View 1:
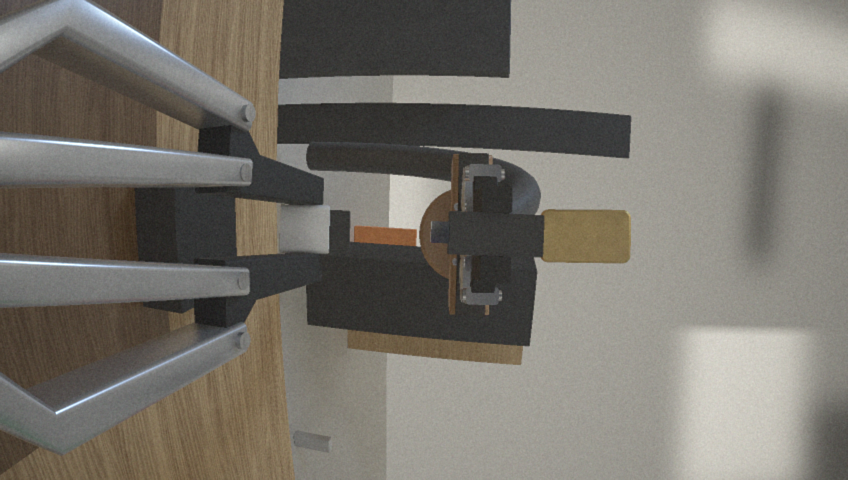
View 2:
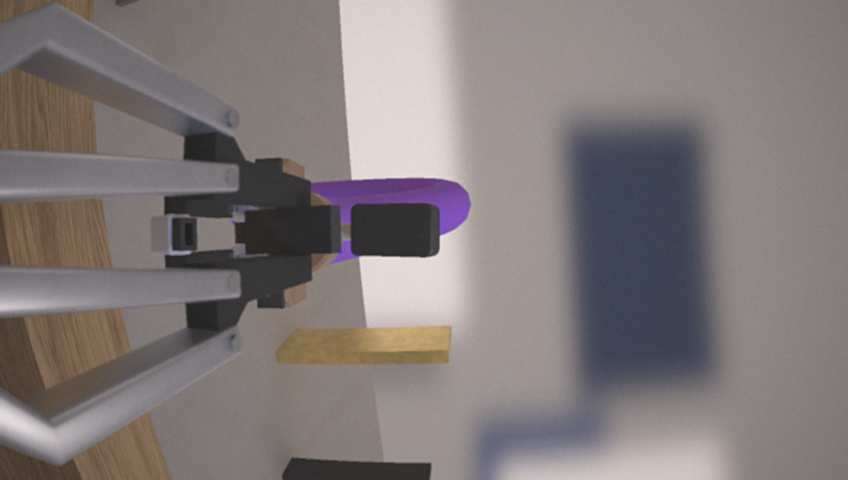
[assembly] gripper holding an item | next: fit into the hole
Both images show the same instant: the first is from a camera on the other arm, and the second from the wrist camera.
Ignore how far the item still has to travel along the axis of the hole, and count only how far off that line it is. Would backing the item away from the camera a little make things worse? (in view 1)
No
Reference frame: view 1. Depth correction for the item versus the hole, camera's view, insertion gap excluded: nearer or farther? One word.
farther
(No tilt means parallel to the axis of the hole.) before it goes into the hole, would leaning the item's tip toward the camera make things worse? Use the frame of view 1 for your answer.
no
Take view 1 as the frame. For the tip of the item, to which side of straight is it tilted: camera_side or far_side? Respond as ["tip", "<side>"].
["tip", "far_side"]
